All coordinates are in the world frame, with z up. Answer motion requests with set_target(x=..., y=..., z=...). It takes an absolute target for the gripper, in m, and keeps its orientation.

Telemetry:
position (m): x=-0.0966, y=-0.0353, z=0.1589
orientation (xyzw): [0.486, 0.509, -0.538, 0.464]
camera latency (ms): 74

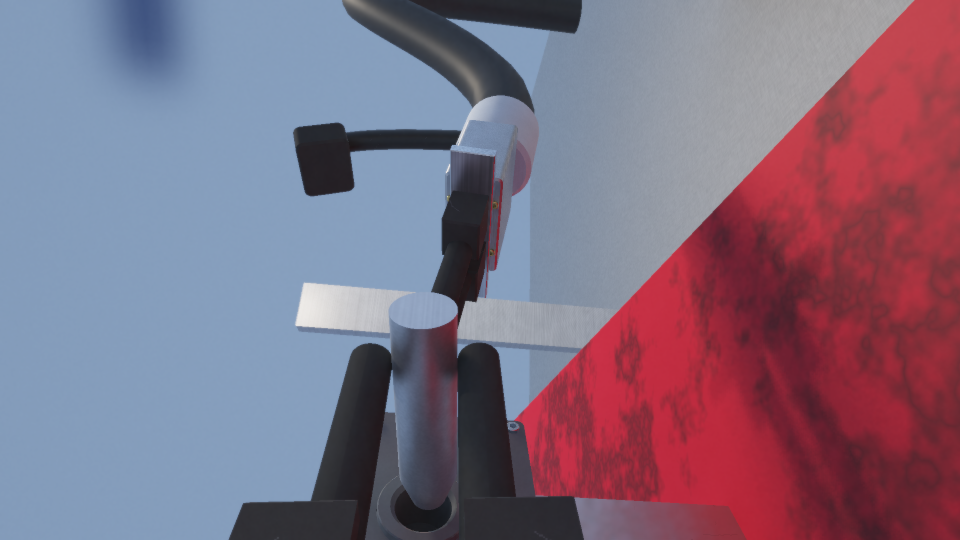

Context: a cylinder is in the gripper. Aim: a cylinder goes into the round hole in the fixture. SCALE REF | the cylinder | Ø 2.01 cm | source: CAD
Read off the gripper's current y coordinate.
-0.0353 m

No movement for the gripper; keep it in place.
set_target(x=-0.0966, y=-0.0353, z=0.1589)

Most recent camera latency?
74 ms
